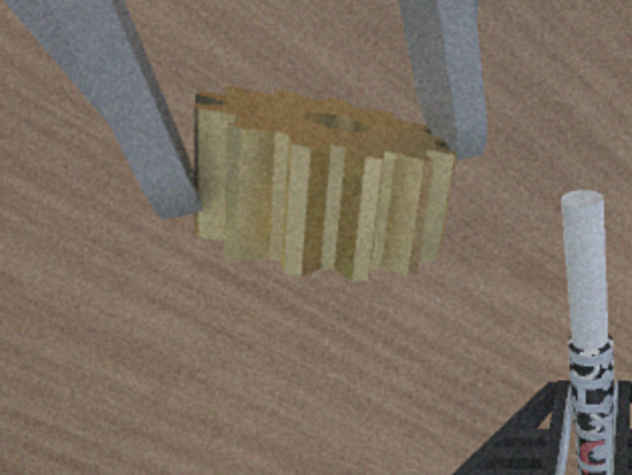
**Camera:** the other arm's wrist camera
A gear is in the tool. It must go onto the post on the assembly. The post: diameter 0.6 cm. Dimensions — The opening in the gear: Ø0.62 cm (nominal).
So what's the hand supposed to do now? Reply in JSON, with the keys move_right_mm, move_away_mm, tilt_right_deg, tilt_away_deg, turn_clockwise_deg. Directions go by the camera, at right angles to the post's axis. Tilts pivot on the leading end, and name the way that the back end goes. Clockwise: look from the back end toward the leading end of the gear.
{"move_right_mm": 30.8, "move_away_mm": 12.8, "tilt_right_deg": -18, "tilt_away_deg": -5, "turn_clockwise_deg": 0}
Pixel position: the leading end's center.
(327, 233)
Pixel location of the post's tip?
(582, 198)
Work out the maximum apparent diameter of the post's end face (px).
42 px
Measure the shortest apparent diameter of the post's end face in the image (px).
17 px
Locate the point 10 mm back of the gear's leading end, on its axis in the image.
(335, 143)
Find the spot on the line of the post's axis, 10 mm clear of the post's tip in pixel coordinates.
(578, 128)
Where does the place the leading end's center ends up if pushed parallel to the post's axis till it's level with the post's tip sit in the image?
(339, 273)
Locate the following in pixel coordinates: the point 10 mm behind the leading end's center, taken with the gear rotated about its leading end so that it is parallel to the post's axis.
(299, 143)
